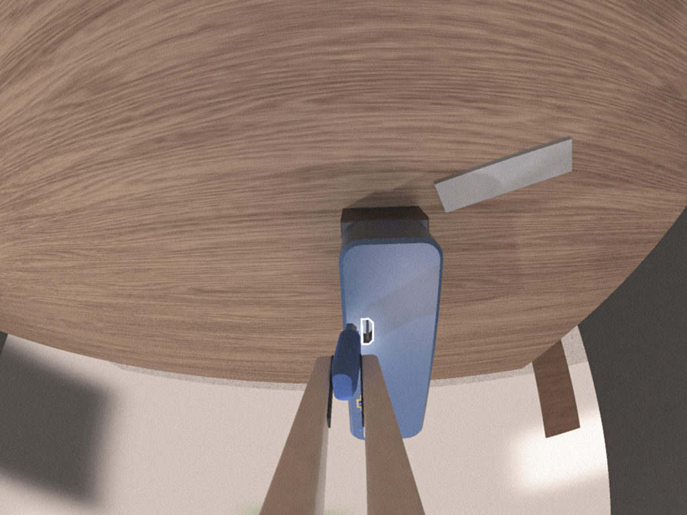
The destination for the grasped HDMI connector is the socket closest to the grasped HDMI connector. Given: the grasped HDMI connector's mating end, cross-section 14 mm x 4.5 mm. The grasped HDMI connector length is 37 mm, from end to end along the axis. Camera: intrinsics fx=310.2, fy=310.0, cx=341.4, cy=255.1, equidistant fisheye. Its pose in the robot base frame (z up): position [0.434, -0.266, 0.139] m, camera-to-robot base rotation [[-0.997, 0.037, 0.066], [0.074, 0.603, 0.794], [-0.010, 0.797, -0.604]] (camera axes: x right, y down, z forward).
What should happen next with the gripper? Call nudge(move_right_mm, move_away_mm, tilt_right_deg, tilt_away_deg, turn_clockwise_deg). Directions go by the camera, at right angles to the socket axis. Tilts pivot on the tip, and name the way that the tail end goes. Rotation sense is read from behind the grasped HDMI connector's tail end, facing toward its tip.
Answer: nudge(7.2, 0.1, 5, 2, 0)
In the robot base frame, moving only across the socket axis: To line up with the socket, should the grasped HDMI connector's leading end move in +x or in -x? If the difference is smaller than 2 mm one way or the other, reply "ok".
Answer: -x
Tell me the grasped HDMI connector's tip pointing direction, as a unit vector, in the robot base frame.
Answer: [-0.08, 0.56, -0.82]
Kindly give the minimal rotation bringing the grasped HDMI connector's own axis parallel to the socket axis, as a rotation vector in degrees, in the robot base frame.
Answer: [-2, -4, -2]
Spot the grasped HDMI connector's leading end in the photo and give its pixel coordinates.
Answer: [352, 335]
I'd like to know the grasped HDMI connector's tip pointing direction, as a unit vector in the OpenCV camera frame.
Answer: [0.13, -0.32, 0.94]
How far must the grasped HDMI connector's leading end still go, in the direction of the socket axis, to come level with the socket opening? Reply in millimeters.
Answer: 3 mm
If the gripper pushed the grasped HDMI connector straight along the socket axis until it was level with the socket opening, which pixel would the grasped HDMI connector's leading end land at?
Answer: [352, 331]
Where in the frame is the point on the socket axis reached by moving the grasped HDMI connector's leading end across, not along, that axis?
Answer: [367, 335]
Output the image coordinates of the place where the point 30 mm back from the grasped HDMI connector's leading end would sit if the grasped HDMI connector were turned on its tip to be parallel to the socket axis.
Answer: [350, 378]
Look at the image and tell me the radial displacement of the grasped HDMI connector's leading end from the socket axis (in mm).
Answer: 7 mm
